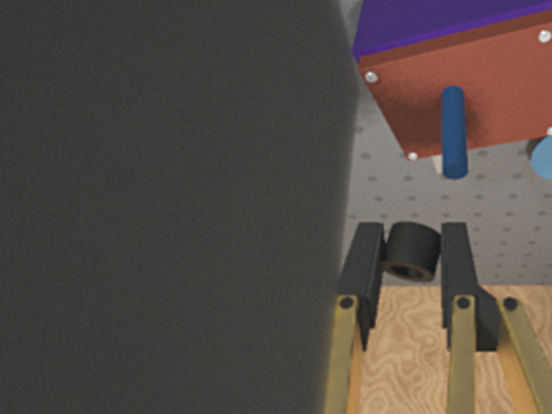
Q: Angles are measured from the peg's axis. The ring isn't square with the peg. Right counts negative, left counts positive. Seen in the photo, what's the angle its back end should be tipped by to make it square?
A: -12°
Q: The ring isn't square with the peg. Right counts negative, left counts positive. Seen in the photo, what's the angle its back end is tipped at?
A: 12°
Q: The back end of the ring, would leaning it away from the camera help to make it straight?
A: No
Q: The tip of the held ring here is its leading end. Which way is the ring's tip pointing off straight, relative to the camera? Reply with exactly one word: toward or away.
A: toward
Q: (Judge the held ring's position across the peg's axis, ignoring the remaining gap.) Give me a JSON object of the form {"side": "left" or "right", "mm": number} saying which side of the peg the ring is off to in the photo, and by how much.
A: {"side": "left", "mm": 16.8}
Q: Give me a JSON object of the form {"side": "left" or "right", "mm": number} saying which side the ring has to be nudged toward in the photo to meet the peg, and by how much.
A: {"side": "right", "mm": 16.8}
